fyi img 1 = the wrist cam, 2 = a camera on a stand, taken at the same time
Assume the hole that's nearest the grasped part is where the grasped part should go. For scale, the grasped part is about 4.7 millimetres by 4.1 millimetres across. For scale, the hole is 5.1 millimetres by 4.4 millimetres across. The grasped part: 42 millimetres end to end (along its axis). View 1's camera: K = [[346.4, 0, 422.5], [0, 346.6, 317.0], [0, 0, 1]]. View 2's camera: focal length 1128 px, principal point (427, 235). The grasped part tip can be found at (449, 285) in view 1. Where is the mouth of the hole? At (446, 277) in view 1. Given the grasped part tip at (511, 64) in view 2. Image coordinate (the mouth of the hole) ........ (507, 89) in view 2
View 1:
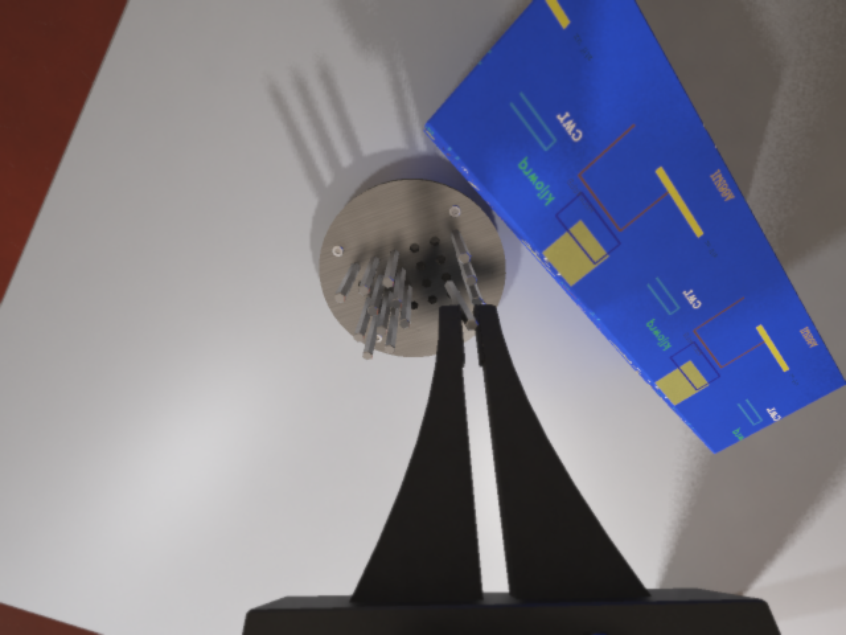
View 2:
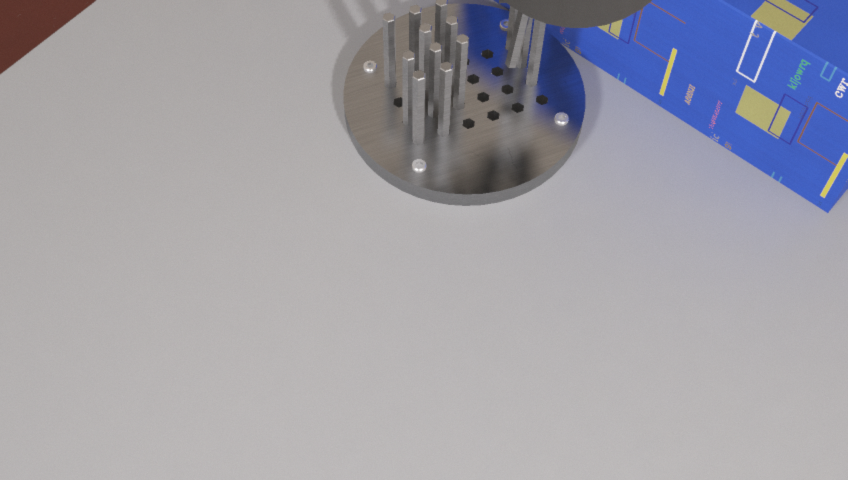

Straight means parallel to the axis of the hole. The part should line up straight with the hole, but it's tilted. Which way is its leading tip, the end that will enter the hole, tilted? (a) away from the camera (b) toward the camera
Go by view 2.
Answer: b
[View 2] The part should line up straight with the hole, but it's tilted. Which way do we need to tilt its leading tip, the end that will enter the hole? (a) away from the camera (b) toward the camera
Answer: a
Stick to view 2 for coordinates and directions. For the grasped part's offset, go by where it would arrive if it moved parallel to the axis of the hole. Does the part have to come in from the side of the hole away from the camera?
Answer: Yes
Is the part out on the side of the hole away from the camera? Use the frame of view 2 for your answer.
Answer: Yes
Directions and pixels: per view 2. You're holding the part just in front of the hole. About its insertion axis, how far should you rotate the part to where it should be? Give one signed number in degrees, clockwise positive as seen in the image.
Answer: -17.1°
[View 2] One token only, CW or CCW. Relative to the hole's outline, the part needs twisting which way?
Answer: CCW
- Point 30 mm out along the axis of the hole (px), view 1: (451, 302)
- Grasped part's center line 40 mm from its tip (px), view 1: (470, 322)
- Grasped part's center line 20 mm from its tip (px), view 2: (521, 25)
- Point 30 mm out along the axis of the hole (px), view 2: (513, 35)
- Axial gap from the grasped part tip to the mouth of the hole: 13.1 mm
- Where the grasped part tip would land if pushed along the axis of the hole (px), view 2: (508, 87)
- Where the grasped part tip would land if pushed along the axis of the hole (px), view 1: (447, 275)
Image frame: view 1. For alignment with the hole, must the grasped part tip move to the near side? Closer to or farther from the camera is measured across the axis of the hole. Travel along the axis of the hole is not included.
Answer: No
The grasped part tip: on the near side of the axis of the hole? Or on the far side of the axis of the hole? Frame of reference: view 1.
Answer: Near side
